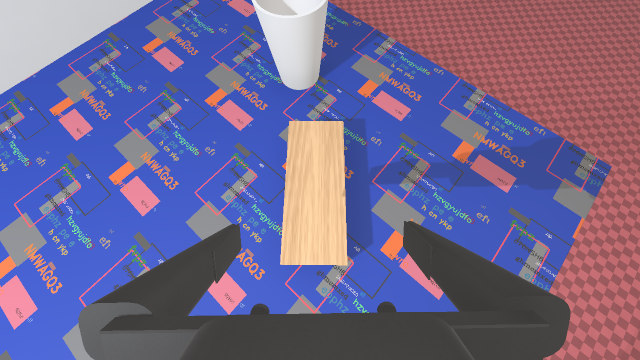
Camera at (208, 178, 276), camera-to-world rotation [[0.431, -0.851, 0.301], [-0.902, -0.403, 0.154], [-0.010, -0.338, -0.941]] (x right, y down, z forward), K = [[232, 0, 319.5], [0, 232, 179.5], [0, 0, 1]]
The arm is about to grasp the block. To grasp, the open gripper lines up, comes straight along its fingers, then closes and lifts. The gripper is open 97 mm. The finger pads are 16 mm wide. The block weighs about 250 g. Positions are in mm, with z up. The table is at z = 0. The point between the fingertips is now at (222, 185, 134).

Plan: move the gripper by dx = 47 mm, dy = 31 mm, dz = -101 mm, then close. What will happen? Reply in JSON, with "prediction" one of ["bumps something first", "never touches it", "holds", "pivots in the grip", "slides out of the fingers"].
{"prediction": "holds"}
